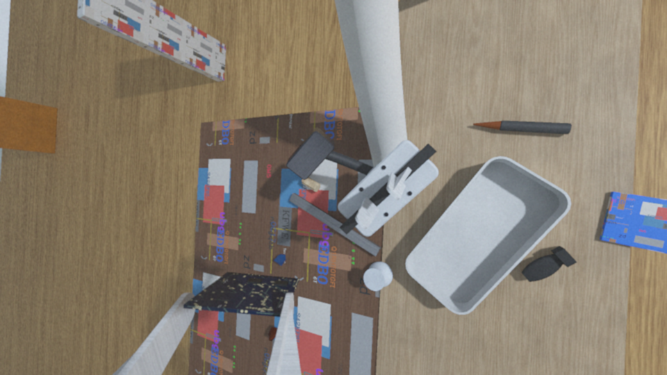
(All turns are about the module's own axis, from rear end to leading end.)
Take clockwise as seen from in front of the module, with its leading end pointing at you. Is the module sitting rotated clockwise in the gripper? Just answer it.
No
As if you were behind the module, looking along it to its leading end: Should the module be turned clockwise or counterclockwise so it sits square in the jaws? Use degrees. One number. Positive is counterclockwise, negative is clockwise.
+5
